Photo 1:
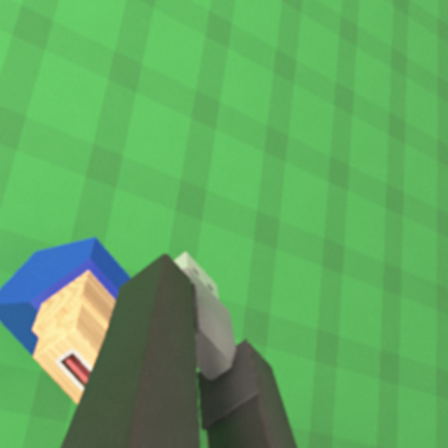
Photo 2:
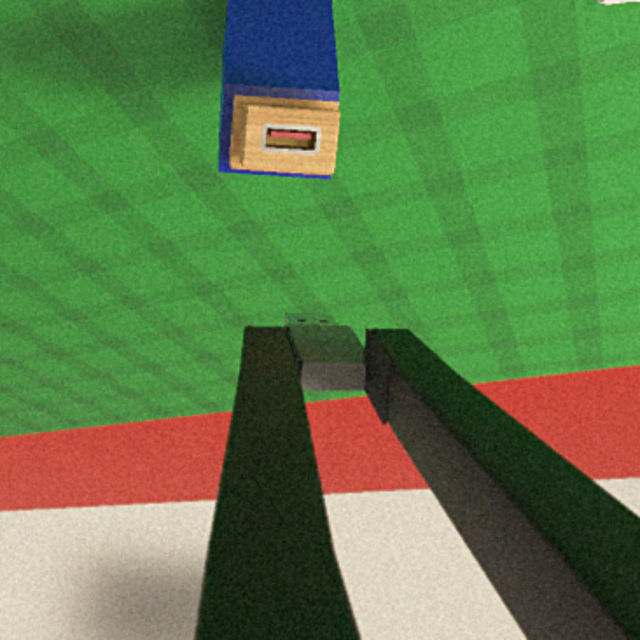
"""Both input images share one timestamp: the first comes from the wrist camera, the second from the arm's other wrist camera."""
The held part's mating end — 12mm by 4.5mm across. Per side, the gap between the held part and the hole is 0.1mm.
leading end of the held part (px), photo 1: x=194, y=273
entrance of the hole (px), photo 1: x=80, y=372
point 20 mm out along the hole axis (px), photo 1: x=69, y=424
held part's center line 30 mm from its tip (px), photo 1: x=200, y=344
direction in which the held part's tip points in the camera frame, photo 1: [0.06, -0.27, 0.96]
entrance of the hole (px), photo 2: x=290, y=139
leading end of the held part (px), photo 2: x=308, y=321
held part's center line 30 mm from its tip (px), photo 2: x=331, y=371
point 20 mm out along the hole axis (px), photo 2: x=302, y=145
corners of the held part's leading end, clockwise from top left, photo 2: x=284, y=312, x=333, y=313, x=332, y=330, x=283, y=329
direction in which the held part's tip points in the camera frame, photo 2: [0.00, -0.19, 0.98]
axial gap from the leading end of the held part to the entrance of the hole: 6 mm
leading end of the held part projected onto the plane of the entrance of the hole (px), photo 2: x=305, y=314
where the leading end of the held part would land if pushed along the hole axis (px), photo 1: x=193, y=263

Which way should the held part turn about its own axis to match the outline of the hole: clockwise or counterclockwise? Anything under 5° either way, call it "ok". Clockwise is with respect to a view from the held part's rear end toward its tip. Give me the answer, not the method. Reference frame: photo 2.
ok

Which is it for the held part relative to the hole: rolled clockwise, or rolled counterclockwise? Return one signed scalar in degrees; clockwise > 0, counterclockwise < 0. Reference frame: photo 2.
-2.5

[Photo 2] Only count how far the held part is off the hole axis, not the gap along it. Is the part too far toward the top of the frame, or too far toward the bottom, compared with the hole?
Too far toward the bottom

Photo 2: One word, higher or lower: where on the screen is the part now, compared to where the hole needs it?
lower
